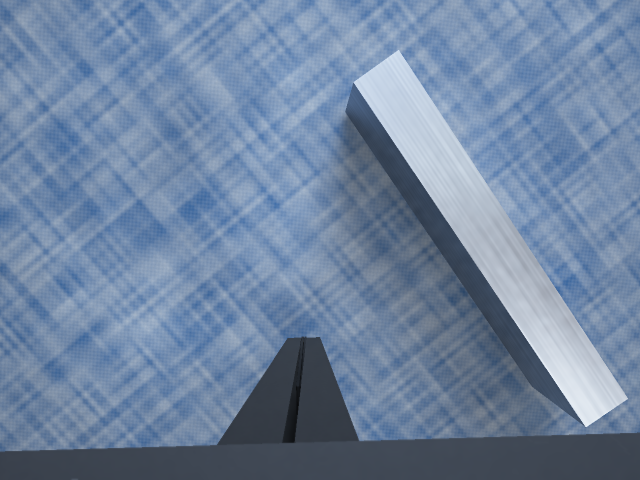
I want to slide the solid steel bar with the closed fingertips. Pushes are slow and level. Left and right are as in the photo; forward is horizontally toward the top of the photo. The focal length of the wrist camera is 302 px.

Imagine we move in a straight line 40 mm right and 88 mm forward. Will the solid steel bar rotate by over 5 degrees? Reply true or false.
true

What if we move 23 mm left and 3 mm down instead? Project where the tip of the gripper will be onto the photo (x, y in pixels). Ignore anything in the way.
(248, 345)
